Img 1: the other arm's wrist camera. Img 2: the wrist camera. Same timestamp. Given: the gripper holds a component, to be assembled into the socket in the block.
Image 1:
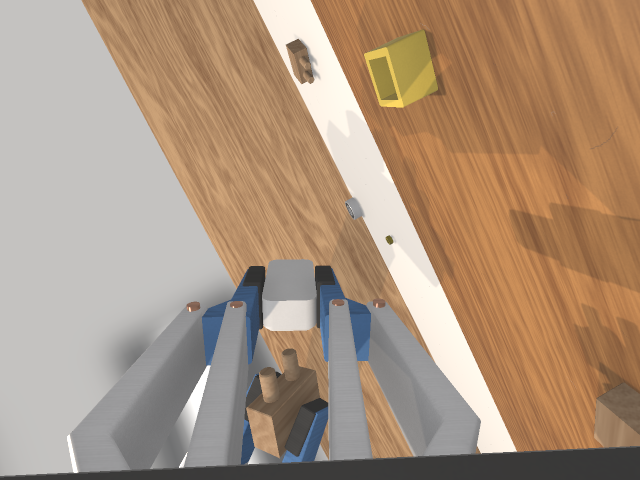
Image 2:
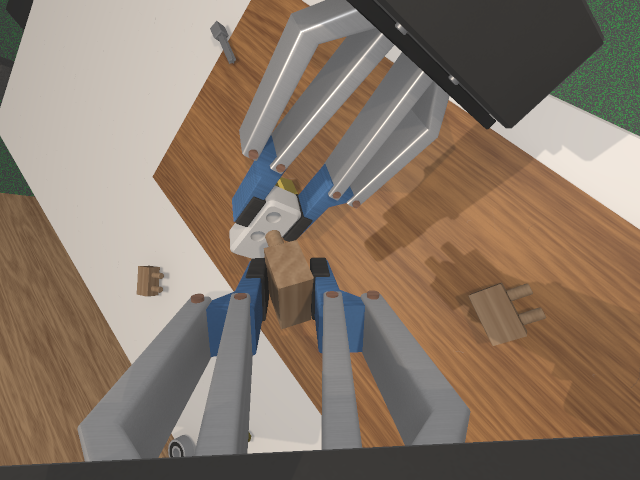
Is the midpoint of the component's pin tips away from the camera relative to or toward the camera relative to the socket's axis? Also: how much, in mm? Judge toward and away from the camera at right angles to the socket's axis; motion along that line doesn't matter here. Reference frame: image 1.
Toward, 7.9 mm
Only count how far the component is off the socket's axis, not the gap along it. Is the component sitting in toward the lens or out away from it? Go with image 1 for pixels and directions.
in
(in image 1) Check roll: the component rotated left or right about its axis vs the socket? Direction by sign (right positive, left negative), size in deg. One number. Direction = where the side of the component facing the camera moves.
-35.3
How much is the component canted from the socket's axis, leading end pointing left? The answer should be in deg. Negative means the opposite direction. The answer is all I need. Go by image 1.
7.9
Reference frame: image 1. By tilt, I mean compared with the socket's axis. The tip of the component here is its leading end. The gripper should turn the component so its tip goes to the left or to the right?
So the tip goes to the right.
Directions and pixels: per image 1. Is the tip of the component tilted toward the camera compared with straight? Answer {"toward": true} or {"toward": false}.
{"toward": false}
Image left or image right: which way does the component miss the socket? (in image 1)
Image left
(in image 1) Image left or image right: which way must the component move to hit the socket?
Image right
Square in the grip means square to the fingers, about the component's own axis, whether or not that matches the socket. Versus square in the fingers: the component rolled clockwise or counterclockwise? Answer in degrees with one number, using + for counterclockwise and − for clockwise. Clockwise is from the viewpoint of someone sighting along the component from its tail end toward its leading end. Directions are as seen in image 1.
-0.2
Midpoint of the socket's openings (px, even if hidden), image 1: (283, 312)
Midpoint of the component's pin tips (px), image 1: (278, 361)
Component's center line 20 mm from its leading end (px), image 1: (284, 396)
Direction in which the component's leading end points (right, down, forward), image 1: [-0.13, -0.96, -0.24]
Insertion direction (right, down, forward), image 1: [0.01, -0.95, -0.31]
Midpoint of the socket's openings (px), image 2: (265, 227)
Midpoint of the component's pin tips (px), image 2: (273, 245)
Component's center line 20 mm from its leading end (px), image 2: (284, 276)
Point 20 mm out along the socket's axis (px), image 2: (269, 254)
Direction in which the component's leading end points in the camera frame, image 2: [-0.36, -0.72, 0.60]
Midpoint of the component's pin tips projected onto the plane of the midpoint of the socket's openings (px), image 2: (268, 216)
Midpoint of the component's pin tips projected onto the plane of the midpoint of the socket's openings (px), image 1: (277, 321)
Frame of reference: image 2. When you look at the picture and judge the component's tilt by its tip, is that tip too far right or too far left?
The tip is too far left.
